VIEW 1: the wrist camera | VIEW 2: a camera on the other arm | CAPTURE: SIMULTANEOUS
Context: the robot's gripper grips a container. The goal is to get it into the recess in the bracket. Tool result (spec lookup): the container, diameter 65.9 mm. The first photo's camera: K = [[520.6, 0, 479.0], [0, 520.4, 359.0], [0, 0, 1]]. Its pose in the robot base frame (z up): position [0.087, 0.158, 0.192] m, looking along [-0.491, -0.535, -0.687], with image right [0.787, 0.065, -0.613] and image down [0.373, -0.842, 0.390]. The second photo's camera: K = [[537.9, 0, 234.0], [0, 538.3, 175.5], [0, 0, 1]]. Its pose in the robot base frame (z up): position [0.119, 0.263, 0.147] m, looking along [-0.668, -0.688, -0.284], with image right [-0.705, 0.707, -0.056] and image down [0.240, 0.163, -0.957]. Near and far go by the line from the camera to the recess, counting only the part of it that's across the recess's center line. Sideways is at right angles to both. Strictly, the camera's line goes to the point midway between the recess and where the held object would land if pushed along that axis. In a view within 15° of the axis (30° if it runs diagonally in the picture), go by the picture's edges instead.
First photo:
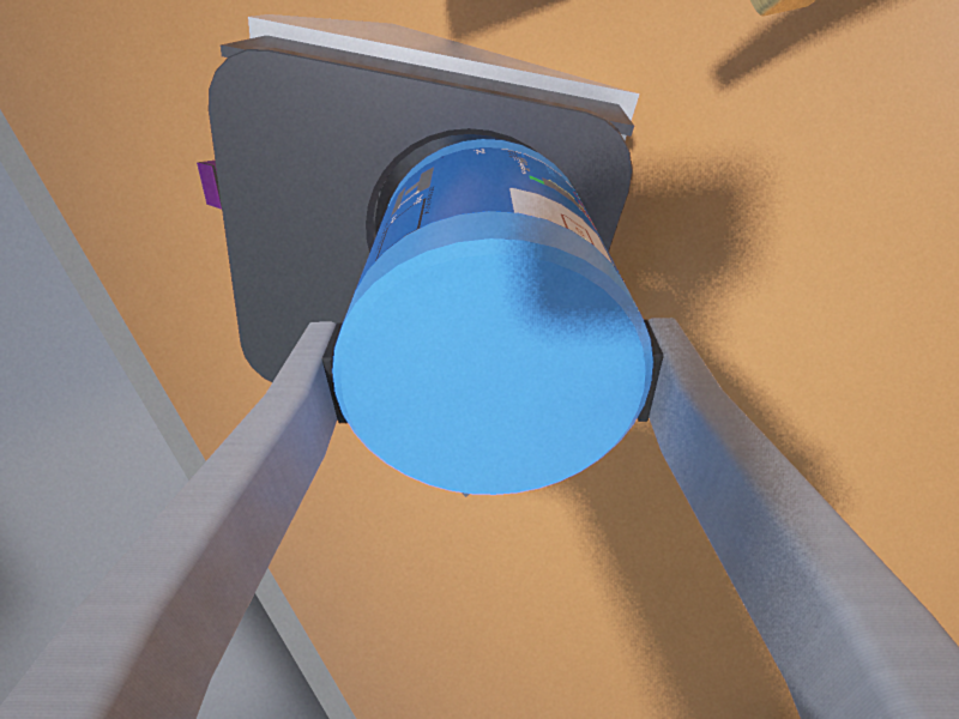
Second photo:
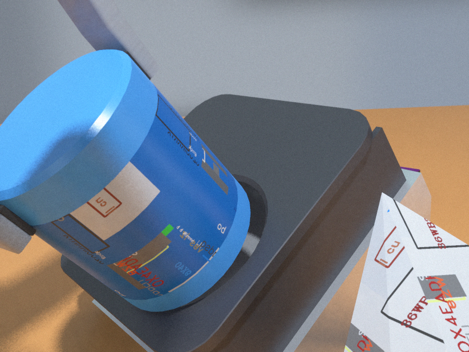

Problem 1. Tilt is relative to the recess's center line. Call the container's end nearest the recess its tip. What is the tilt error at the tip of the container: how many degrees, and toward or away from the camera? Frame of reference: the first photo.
2° away from the camera
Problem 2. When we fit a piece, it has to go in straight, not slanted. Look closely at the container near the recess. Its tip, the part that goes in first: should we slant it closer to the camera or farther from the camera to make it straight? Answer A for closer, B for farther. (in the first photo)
A
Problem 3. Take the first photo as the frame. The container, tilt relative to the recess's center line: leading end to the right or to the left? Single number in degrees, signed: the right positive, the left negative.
-5
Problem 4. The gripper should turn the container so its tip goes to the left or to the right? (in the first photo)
So the tip goes to the right.
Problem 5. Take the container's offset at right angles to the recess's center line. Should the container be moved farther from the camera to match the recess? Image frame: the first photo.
Yes
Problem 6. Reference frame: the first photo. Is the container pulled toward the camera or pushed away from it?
pulled
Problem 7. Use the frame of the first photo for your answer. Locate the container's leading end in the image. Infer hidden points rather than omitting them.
(484, 244)
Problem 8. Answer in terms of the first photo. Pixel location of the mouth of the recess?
(471, 242)
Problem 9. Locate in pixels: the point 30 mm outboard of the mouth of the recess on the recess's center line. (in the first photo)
(462, 285)
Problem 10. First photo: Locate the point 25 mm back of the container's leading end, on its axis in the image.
(486, 278)
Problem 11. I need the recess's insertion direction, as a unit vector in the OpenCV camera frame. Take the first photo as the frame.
[0.08, -0.59, 0.81]
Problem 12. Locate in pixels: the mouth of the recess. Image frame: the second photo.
(193, 236)
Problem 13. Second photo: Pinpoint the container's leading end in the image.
(184, 240)
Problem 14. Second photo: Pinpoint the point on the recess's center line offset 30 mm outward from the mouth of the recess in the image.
(152, 189)
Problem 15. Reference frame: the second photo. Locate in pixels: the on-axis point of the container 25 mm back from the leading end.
(148, 207)
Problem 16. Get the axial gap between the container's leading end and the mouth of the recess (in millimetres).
2.9
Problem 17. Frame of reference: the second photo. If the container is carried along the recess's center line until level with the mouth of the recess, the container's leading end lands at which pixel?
(188, 245)
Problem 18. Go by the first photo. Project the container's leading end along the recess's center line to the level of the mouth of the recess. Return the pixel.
(485, 240)
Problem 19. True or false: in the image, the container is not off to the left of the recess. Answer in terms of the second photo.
False
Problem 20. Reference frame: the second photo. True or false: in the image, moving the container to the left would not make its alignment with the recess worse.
False
